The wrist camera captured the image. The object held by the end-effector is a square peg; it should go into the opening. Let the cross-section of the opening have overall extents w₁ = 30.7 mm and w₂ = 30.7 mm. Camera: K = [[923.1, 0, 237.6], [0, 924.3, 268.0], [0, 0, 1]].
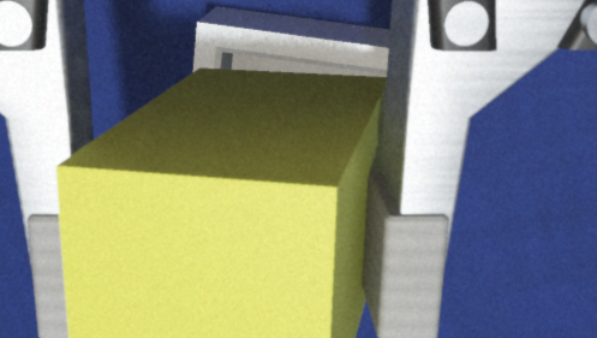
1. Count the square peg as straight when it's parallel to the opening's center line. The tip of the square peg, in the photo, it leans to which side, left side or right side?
right
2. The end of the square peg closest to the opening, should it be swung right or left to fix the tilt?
It should be swung left.
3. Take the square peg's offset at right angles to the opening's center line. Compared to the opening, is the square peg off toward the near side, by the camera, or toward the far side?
Toward the near side, 1.6 mm.
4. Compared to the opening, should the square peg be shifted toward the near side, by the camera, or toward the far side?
Toward the far side, 1.6 mm.
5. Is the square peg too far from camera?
No
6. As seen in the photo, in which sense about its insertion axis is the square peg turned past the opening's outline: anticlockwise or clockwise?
anticlockwise
